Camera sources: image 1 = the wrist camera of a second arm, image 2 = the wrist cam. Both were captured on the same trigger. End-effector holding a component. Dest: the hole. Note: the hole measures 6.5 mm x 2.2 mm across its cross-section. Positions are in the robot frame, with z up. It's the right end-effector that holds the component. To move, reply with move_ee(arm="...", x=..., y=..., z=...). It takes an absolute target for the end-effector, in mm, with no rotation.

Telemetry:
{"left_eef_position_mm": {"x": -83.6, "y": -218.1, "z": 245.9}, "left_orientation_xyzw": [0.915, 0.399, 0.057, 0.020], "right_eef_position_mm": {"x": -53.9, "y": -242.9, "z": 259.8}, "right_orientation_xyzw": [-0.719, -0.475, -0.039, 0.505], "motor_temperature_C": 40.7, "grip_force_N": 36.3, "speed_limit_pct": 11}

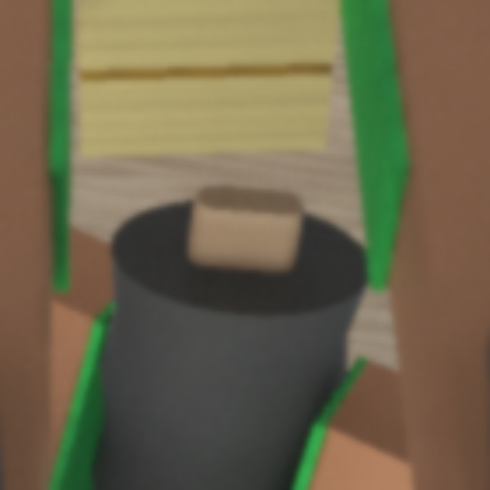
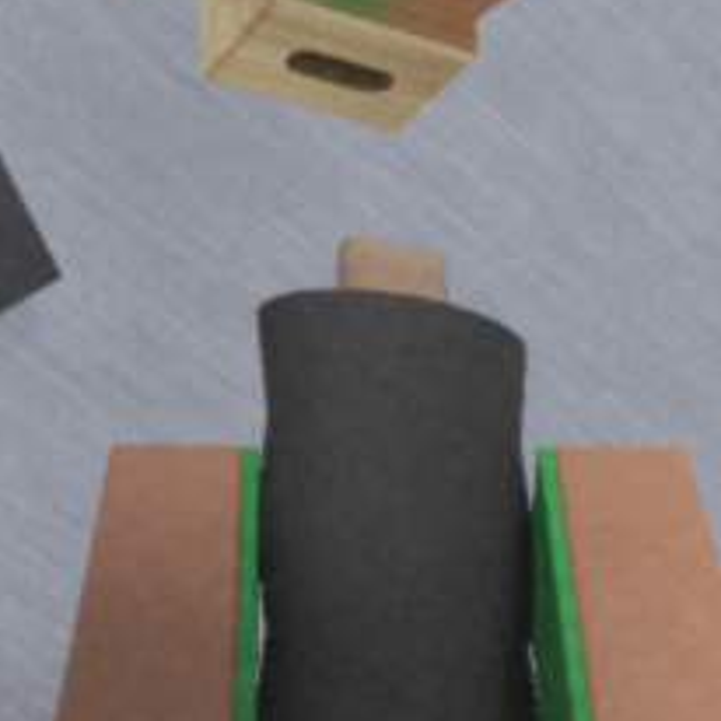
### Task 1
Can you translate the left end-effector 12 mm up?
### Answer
move_ee(arm="left", x=-83.6, y=-218.1, z=257.9)
